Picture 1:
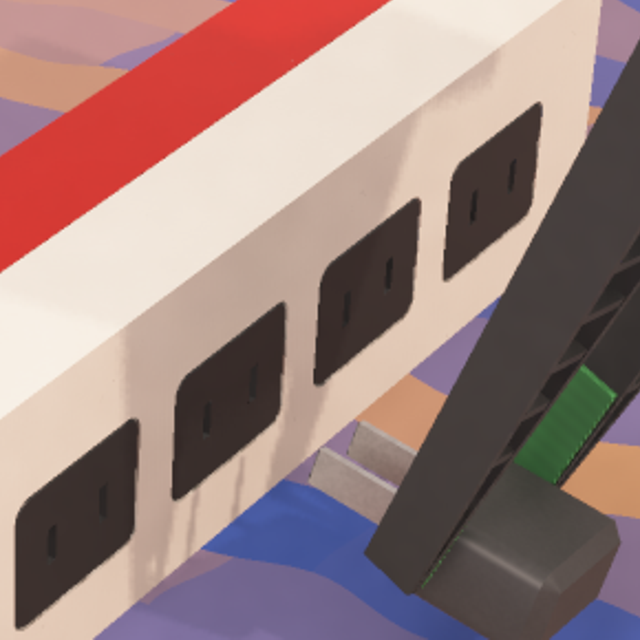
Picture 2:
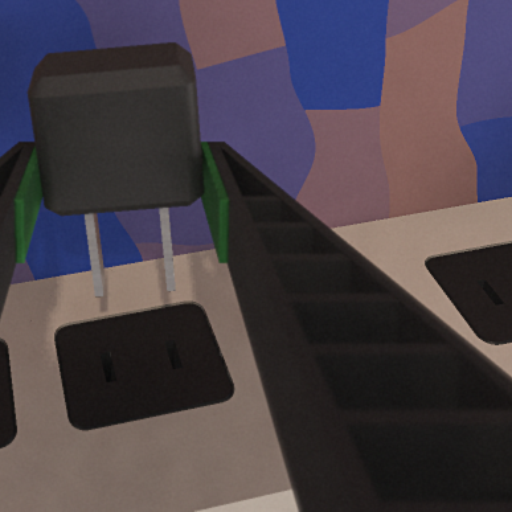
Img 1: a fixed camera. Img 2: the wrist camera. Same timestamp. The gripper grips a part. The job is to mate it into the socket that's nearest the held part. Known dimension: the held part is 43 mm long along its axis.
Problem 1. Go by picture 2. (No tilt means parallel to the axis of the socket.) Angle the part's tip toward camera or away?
away

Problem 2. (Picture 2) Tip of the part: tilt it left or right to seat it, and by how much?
Left by 4°

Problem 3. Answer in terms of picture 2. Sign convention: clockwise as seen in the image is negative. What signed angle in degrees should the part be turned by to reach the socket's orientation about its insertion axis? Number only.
12

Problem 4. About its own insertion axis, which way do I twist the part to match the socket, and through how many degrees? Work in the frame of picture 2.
Counterclockwise, through 12 degrees.
